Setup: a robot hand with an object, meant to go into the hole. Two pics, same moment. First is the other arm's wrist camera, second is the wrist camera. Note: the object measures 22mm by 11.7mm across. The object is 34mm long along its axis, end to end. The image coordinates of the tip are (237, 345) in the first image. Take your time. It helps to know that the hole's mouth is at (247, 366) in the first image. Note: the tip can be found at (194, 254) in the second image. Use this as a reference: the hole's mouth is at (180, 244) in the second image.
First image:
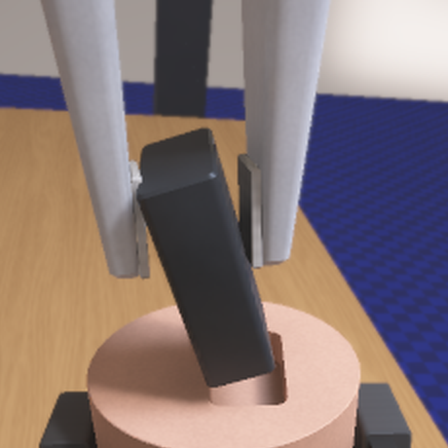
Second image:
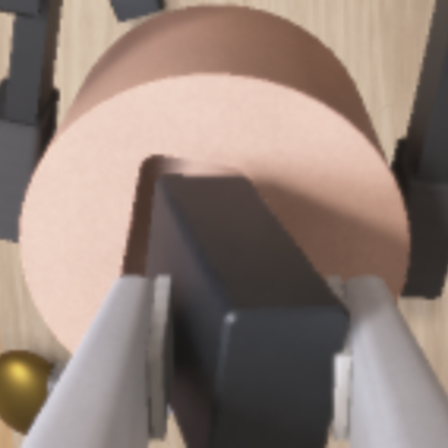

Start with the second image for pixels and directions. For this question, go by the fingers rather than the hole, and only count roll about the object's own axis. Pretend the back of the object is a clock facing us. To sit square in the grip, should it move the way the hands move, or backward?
It should move backward, 7°.
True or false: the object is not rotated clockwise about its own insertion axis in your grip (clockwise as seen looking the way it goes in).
False
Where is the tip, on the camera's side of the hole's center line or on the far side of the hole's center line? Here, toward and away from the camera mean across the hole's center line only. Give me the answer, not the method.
camera's side
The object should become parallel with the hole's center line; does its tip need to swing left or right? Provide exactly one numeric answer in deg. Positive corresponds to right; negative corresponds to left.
14
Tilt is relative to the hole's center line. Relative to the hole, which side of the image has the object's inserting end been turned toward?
Left
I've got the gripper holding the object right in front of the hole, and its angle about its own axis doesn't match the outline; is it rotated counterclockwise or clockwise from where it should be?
It's rotated 4° counterclockwise from where it should be.
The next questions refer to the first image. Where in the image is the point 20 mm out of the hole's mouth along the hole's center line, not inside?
(246, 265)
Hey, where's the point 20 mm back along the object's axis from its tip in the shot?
(203, 244)
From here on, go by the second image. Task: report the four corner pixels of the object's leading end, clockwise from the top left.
(159, 175), (247, 177), (228, 326), (143, 327)
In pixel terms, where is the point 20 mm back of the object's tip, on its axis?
(236, 335)
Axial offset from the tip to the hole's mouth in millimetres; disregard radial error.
5 mm
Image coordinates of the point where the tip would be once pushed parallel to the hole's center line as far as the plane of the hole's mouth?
(196, 236)
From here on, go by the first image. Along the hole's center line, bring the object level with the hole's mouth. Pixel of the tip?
(237, 370)
